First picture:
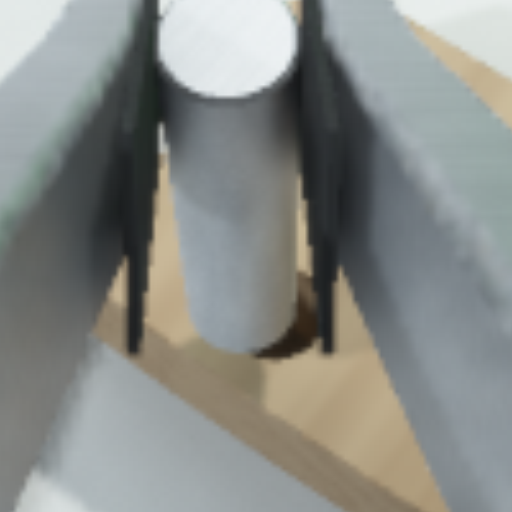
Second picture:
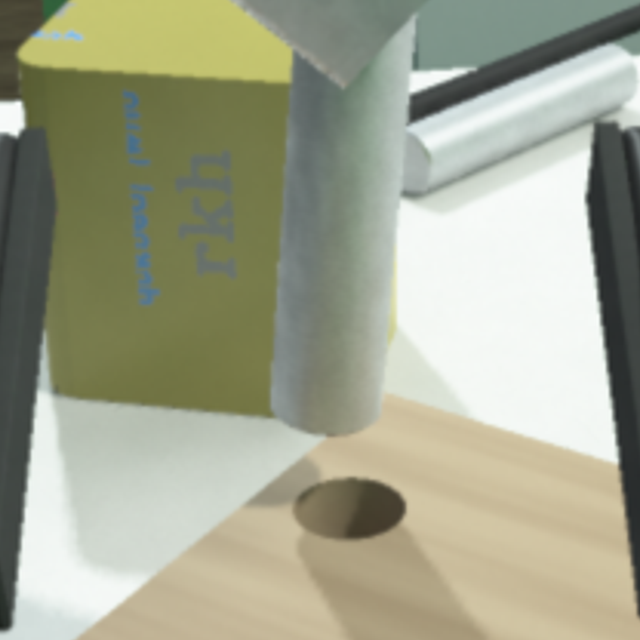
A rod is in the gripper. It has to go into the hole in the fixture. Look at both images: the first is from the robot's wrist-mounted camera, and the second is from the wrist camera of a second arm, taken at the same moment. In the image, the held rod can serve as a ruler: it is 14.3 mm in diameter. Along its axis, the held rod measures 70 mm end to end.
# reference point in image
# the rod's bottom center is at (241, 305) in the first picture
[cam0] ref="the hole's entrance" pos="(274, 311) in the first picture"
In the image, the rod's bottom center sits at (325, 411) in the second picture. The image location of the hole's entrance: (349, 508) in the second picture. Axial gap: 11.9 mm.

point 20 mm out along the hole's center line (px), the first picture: (279, 270)
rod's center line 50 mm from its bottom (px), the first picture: (232, 136)
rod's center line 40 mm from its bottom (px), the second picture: (347, 121)
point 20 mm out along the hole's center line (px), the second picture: (346, 373)
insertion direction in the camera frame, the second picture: [0.01, 0.89, 0.46]
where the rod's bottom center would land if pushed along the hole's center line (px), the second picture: (327, 489)
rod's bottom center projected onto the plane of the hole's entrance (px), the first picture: (240, 328)
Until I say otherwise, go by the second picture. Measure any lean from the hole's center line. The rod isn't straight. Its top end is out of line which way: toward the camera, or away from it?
away
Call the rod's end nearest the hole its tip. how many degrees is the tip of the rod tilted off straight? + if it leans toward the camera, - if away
+1.9°
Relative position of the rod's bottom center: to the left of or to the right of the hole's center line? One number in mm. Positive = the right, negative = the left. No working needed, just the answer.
-2.8
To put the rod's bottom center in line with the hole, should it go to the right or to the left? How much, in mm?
right, 2.8 mm
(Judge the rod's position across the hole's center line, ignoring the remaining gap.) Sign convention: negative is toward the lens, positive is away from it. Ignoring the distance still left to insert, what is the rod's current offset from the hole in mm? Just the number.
4.6
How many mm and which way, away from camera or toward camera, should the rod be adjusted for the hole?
4.6 mm toward the camera.
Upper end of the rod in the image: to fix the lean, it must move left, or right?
left
